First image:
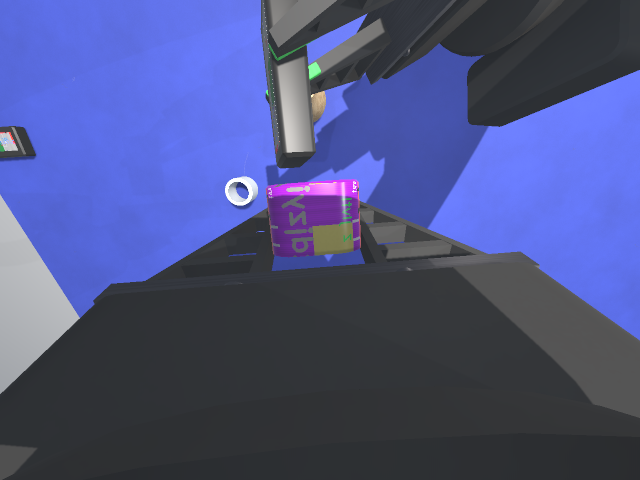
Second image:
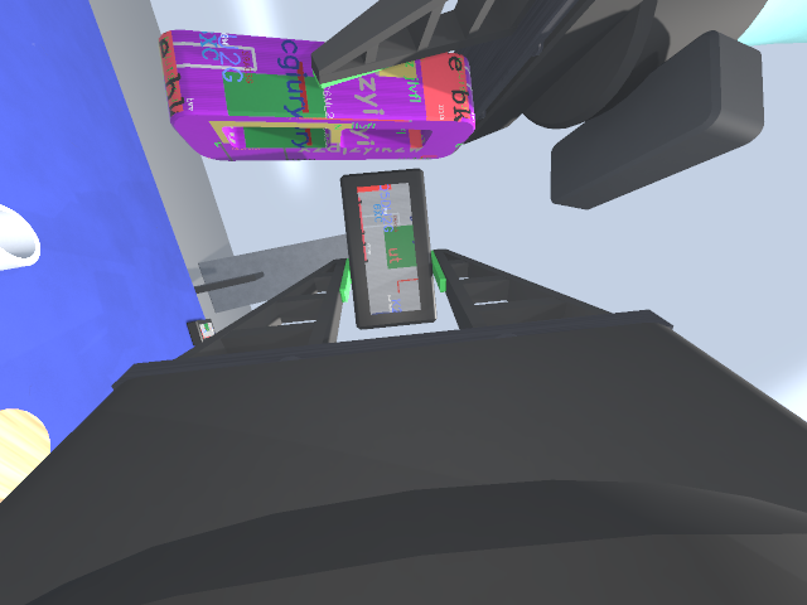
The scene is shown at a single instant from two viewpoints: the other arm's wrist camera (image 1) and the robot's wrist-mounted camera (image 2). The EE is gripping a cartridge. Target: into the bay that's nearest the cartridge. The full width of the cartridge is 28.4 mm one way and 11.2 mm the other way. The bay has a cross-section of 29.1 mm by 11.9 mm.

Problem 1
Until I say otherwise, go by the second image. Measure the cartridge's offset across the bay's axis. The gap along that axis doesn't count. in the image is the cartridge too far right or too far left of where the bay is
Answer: too far left
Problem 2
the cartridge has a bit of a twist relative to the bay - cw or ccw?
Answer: ccw
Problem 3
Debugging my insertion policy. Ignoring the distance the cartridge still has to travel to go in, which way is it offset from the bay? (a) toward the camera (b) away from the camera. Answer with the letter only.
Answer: b
